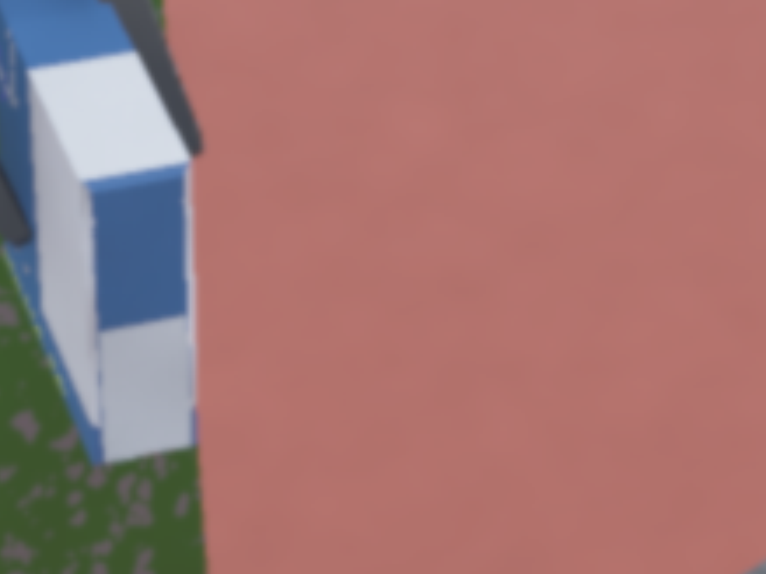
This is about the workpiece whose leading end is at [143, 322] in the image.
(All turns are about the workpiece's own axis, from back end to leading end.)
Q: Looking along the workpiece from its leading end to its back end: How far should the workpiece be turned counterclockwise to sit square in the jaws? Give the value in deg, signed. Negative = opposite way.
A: 22

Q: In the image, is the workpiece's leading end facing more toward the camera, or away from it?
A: Toward

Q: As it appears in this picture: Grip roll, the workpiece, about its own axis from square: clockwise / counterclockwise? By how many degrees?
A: Clockwise, 22°

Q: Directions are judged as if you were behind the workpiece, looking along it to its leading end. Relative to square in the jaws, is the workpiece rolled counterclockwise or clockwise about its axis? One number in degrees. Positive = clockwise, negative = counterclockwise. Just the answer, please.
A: -22
